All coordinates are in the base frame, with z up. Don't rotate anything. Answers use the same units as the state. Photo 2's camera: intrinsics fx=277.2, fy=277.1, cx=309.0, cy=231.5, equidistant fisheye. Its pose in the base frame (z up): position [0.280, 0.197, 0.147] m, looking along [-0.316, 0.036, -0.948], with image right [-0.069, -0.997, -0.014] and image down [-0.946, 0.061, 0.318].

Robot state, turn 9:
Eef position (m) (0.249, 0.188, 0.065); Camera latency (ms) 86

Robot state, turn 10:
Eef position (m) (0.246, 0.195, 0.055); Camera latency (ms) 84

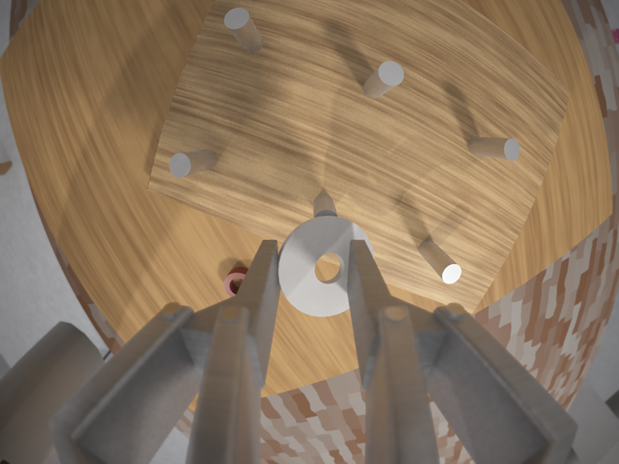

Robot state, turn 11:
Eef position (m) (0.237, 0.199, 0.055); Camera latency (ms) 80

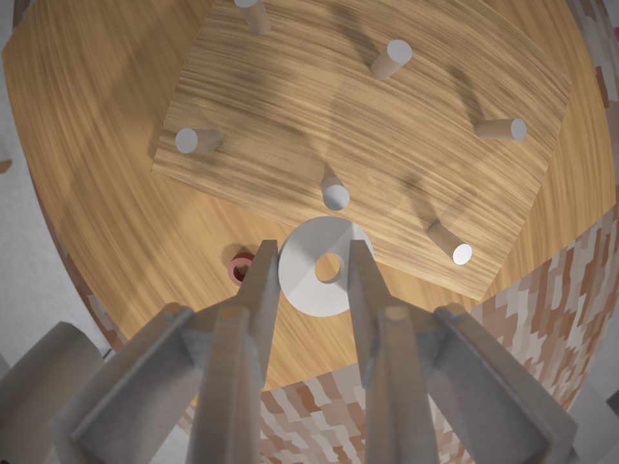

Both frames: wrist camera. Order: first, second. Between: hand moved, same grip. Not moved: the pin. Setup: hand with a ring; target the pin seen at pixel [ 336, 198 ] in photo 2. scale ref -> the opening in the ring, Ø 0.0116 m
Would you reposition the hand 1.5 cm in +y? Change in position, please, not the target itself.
(0.000, 0.015, 0.000)
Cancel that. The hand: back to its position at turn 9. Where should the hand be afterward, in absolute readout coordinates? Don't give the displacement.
(0.249, 0.188, 0.065)
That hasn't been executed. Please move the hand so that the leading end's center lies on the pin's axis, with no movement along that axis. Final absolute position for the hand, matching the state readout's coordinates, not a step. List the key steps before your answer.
Now at (0.237, 0.199, 0.055)
Move by (0.024, -0.005, 0.000)
x: 0.237 + 0.024 = 0.261
y: 0.199 - 0.005 = 0.194
z: 0.055 + 0.000 = 0.055
Answer: (0.261, 0.194, 0.055)
